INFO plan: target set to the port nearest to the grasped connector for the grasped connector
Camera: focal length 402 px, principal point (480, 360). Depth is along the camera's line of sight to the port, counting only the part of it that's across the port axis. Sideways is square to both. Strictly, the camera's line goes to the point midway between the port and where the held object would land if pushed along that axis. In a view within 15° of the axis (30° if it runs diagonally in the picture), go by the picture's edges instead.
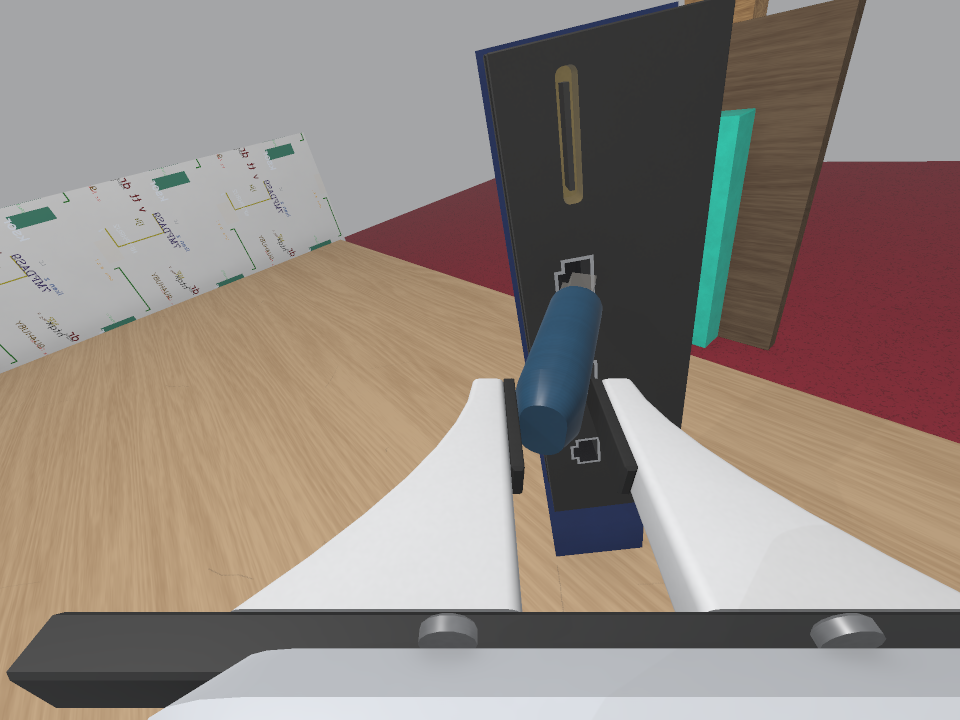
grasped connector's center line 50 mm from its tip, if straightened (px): (639, 413)
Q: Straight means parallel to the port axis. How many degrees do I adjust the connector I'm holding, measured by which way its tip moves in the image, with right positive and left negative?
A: -17°
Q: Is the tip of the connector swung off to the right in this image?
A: Yes.
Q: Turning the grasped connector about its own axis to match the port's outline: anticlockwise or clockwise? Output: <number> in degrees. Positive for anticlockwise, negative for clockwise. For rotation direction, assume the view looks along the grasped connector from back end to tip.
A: 11
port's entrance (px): (578, 280)
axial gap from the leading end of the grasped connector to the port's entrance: 7.9 mm
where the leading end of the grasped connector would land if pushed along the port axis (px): (575, 281)
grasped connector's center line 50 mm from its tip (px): (548, 409)
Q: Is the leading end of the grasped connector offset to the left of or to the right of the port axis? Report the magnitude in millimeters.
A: left, 0.7 mm
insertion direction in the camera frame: [0.00, -0.57, 0.82]
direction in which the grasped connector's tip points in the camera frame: [0.32, -0.57, 0.76]
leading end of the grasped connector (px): (581, 292)
